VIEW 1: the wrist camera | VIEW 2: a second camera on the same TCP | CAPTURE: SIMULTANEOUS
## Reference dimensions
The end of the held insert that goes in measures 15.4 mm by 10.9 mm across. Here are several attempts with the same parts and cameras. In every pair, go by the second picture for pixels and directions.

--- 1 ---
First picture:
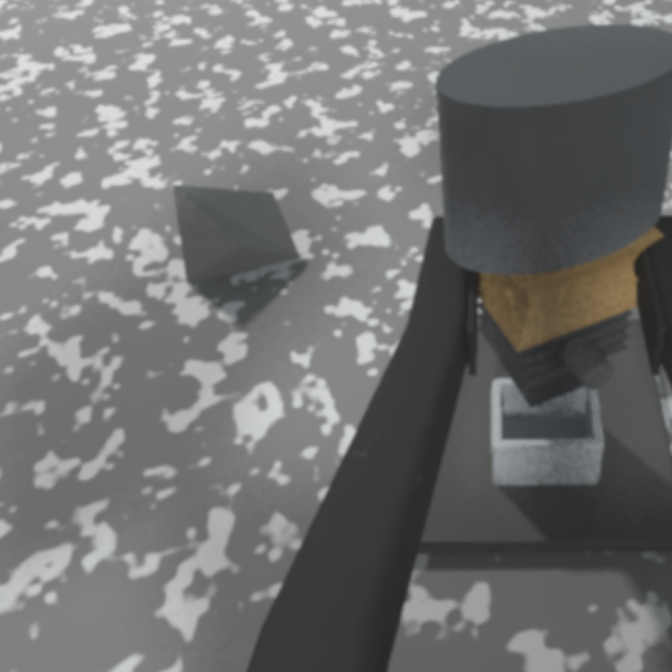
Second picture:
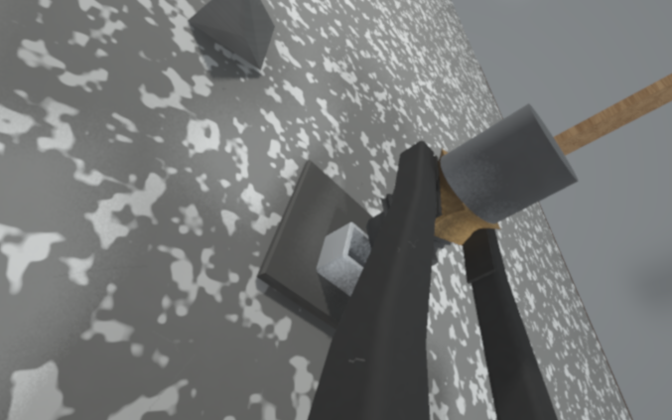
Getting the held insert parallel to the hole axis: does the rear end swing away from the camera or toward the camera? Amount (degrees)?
Toward, 2 deg

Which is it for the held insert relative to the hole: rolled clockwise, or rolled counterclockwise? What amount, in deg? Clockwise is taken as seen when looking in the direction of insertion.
Counterclockwise, 27 deg

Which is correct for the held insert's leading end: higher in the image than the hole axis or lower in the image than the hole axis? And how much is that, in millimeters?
Higher, 1.9 mm

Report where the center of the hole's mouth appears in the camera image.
(368, 254)

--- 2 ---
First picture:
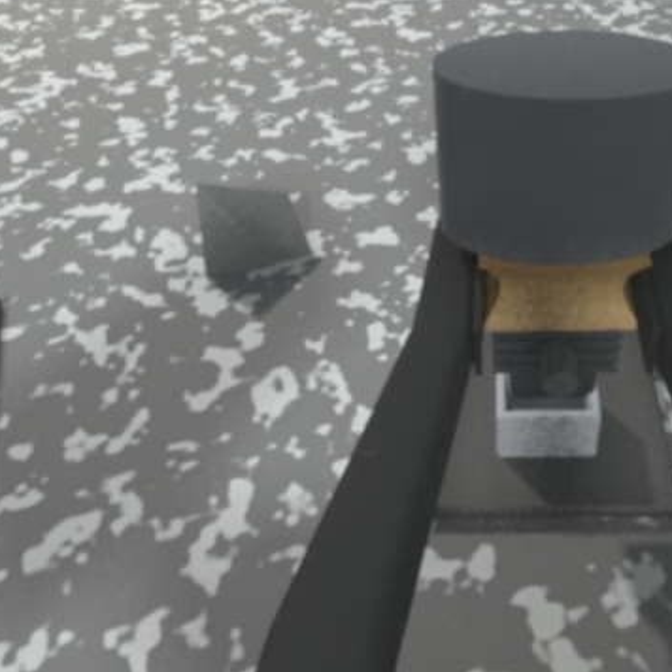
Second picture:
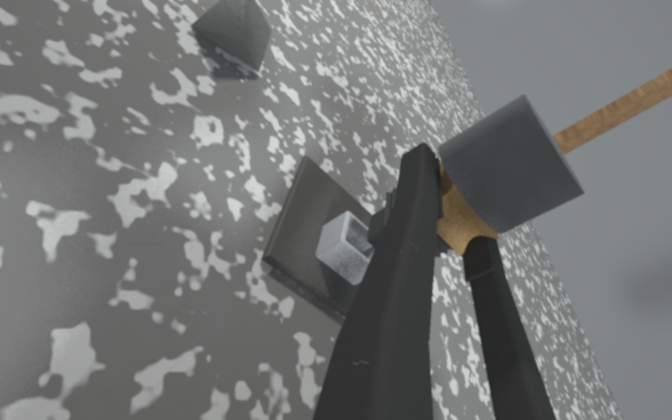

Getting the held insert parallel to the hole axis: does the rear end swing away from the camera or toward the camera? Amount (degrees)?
0 deg

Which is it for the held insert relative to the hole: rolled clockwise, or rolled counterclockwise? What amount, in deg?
Counterclockwise, 1 deg

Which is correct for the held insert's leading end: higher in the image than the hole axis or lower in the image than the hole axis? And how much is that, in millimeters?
Lower, 3.1 mm

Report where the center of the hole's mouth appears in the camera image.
(364, 240)
